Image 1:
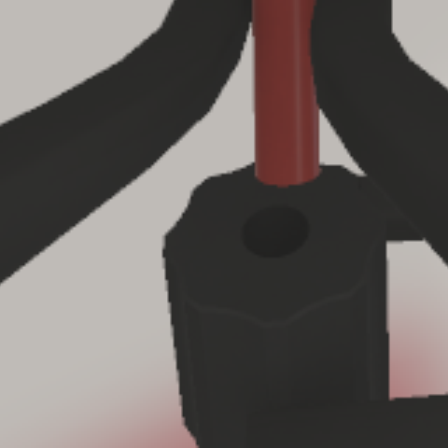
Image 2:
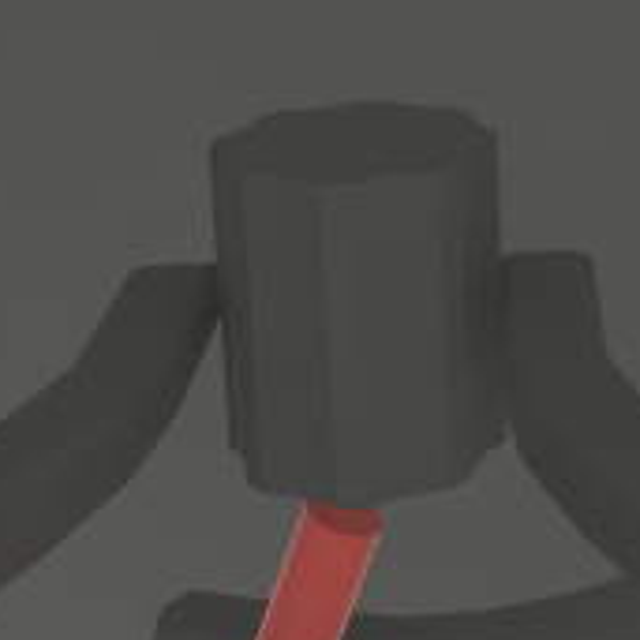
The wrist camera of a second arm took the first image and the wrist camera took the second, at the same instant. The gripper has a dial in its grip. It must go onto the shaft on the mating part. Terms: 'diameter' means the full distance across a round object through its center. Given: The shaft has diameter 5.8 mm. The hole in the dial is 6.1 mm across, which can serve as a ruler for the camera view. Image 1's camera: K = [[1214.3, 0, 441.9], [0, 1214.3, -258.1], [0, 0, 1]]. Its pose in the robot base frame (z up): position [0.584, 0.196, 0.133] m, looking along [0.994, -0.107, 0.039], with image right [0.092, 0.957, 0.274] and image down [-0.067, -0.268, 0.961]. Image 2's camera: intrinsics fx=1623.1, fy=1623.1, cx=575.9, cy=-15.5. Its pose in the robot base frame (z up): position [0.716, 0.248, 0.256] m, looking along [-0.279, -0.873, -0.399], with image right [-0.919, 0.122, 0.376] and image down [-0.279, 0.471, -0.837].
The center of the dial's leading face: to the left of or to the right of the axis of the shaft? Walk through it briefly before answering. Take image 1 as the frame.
Leading end at [275, 231], shaft at [287, 172]
Gap along the axis ≈ 5.4 mm
Pushed straight on, it lands at [274, 172]
Its miss has a component of 13.2 px to the left
Scale that way ≈ 11.22 px/mm
Offset = 13.2 / 11.22 = 1.2 mm
=> left

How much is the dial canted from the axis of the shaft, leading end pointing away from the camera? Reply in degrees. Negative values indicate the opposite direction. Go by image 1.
-21
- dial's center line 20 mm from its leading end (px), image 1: [286, 384]
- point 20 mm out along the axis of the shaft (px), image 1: [291, 387]
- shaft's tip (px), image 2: [344, 513]
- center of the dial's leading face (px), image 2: [369, 440]
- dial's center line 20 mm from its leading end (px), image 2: [356, 176]
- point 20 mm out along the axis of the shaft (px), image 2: [435, 264]
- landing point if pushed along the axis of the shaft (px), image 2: [345, 505]
